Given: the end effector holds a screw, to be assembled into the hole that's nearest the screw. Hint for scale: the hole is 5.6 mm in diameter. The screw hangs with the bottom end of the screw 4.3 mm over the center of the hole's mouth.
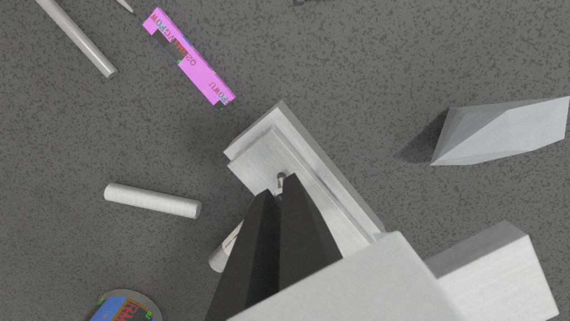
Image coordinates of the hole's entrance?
(281, 176)

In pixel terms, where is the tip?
(282, 181)

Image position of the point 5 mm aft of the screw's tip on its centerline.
(282, 184)

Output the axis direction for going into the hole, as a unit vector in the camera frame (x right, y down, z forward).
[0.09, -0.37, 0.93]

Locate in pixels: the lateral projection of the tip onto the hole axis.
(280, 179)

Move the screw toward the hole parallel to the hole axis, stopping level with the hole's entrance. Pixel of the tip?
(282, 178)

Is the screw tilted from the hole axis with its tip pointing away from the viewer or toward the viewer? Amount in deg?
Hard to tell from this view: probably between 1 degree toward and 29 degrees away. A closer look or another angle would help.

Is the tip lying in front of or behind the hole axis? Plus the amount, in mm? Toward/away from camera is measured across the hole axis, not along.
0.7 mm behind

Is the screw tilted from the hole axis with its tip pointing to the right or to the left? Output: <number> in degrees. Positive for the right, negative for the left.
-6

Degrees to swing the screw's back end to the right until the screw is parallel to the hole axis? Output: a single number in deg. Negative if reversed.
-6
